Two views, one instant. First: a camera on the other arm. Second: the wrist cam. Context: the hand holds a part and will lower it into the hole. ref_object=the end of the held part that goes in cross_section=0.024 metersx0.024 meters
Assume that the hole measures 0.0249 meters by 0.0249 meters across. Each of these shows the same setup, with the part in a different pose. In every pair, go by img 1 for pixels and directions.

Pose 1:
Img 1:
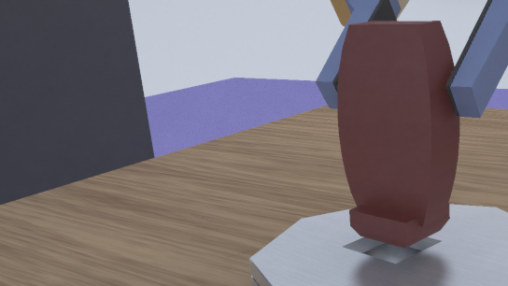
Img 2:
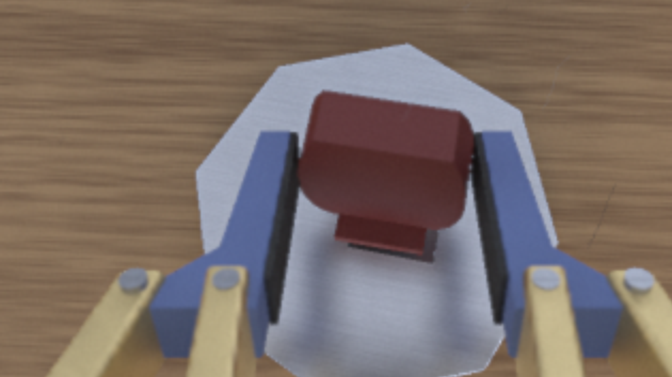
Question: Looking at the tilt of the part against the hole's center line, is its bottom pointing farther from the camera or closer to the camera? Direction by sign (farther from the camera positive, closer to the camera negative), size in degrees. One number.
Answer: 0

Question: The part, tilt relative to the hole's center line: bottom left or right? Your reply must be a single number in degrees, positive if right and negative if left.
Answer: 0

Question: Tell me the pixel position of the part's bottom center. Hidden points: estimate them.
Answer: (400, 233)

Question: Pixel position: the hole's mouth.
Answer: (391, 243)

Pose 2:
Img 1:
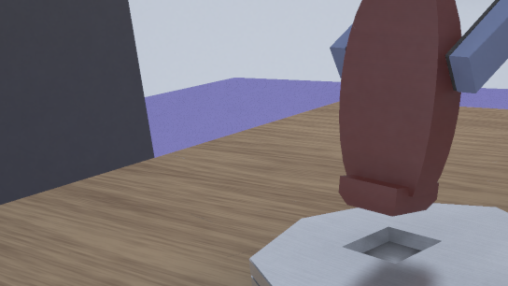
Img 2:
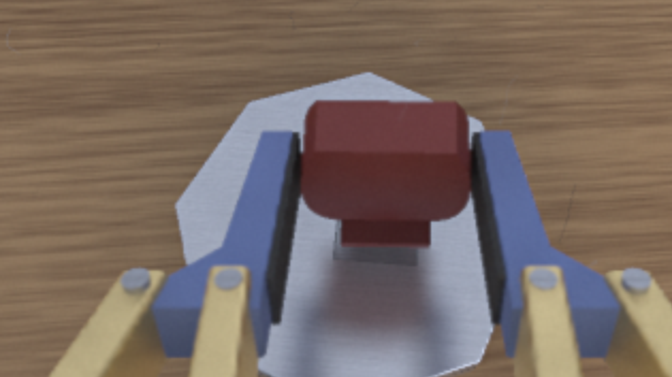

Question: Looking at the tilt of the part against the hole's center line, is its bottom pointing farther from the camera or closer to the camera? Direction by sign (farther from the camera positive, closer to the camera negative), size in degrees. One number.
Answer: -7

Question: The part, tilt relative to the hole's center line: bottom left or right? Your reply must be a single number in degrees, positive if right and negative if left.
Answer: -8

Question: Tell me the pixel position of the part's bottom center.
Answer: (386, 207)

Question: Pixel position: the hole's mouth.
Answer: (391, 243)

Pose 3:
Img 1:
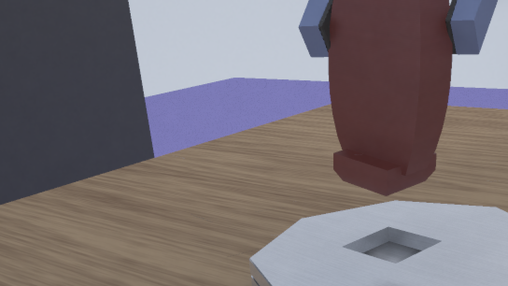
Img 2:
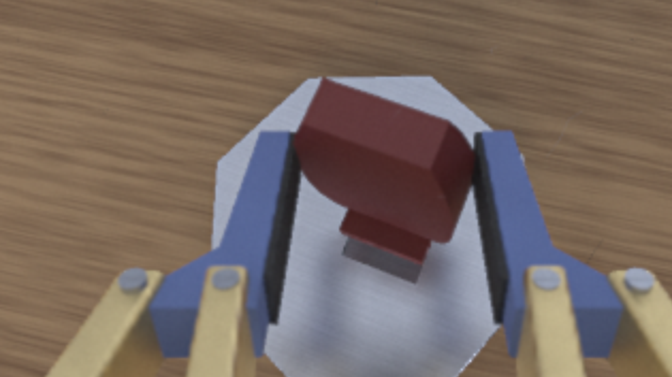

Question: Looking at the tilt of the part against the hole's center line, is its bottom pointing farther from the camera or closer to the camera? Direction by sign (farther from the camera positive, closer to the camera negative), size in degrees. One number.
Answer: 4

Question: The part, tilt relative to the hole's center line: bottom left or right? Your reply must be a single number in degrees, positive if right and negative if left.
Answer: -4

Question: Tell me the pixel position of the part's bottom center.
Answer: (384, 181)

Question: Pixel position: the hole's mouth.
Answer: (391, 243)
